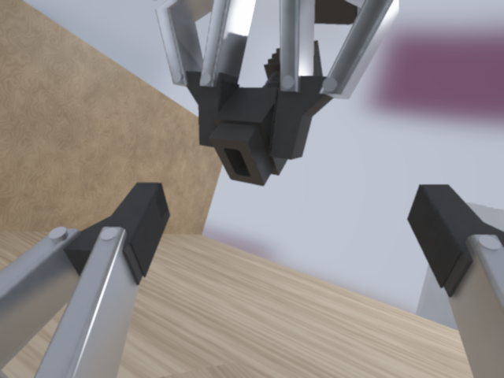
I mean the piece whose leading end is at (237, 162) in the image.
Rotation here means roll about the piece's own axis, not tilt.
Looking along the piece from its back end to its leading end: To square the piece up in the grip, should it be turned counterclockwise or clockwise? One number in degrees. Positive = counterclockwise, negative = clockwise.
5
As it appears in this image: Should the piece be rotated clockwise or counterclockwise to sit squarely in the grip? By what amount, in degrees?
Clockwise, 5°
